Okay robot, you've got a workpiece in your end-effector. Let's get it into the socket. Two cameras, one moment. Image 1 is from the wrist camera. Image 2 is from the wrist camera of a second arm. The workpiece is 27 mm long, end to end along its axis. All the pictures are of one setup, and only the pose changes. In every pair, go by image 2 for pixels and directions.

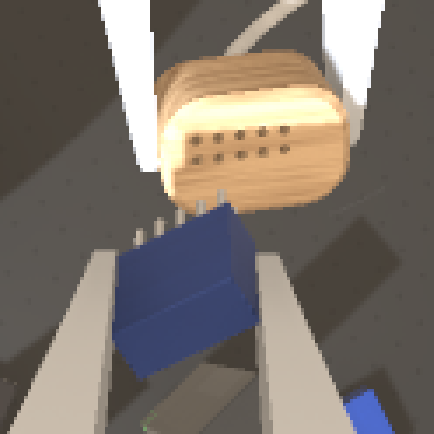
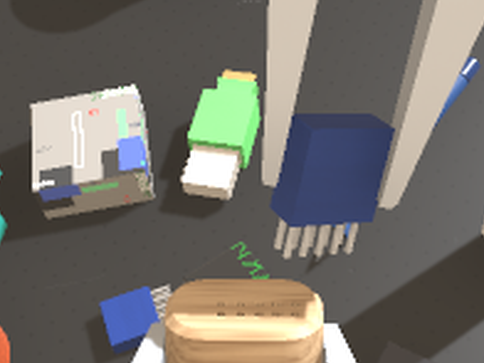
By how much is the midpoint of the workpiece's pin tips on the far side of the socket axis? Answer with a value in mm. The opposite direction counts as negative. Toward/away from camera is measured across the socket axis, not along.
7.3

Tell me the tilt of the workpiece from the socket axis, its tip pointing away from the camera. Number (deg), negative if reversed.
-0.9

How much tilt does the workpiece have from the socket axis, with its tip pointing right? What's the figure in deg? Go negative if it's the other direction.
-10.5

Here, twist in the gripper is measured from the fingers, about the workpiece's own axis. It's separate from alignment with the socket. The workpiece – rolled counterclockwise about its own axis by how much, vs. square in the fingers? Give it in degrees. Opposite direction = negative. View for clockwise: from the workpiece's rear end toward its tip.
30.8
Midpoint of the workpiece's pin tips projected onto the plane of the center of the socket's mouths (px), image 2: (311, 290)
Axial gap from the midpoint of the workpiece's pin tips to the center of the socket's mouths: 9.2 mm

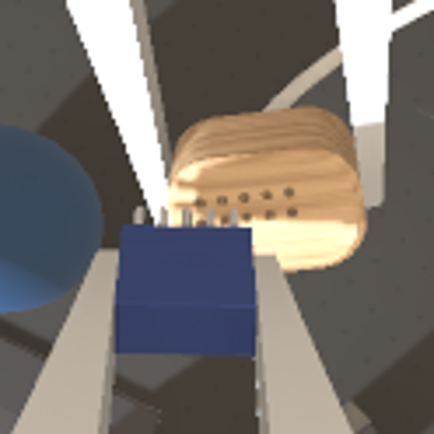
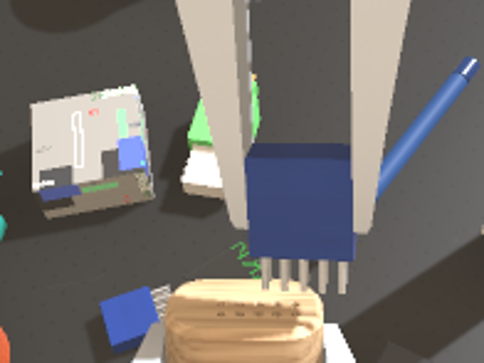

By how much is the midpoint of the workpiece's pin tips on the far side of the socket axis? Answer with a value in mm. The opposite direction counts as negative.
-2.1

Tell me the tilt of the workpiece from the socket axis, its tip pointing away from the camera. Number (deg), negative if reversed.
-1.2

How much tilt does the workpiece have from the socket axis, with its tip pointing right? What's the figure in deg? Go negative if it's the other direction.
2.9

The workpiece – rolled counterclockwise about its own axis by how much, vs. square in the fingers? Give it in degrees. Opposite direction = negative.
0.0
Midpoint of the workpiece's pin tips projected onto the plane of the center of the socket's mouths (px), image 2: (303, 316)
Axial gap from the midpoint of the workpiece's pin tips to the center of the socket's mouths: 6.5 mm

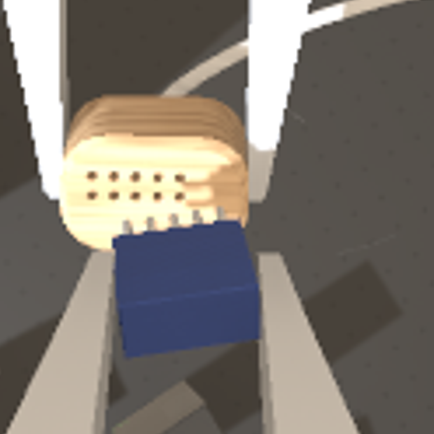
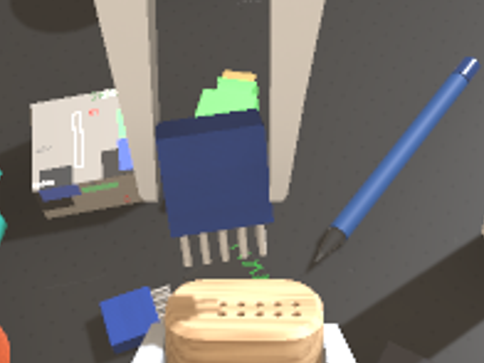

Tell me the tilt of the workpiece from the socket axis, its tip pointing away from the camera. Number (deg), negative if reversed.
4.4

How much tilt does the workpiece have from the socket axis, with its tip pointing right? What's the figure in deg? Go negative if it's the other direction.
5.6

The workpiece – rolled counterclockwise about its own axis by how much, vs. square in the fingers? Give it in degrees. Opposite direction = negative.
7.5
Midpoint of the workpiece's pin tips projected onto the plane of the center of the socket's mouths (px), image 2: (225, 308)
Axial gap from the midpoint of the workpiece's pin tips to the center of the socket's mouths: 11.8 mm

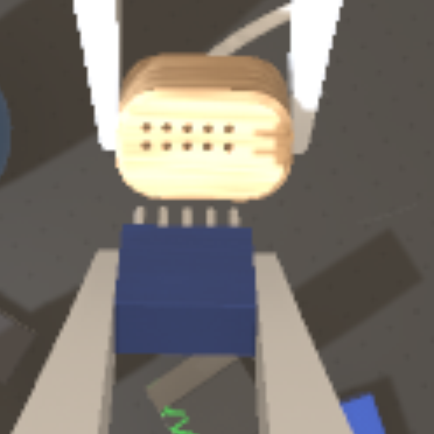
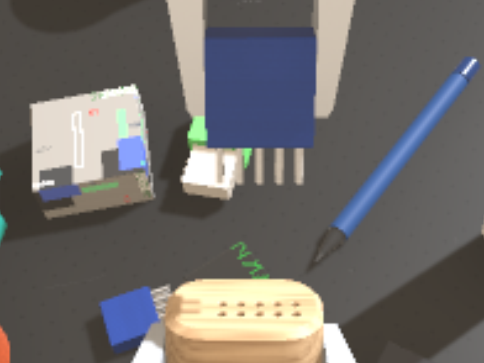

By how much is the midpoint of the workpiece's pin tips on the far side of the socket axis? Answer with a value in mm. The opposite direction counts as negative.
0.0

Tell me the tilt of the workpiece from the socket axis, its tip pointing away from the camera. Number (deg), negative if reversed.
0.0

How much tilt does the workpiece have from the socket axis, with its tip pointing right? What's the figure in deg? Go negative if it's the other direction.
0.0

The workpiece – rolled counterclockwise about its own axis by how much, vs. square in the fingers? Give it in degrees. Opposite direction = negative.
0.0
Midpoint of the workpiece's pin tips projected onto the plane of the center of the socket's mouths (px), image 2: (258, 308)
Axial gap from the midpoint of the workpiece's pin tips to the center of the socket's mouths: 27.0 mm

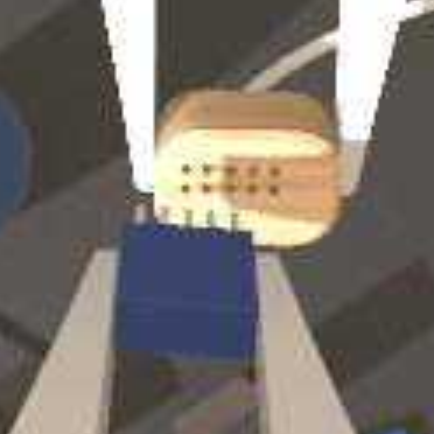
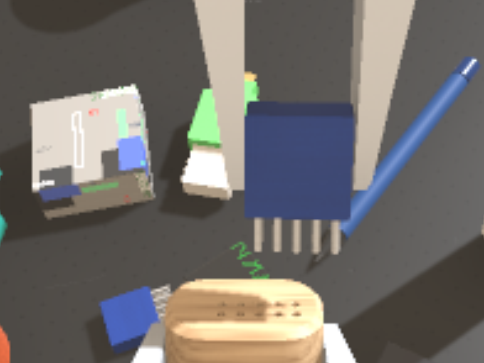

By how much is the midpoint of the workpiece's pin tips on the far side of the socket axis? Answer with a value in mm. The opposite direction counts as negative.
-0.3

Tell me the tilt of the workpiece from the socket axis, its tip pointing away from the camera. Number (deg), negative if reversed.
0.0

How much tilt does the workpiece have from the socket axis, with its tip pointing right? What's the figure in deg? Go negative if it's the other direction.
0.0

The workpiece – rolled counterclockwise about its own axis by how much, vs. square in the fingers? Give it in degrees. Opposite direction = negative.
-3.6
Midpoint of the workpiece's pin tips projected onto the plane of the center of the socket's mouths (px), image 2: (294, 310)
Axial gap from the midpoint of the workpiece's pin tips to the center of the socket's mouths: 13.6 mm
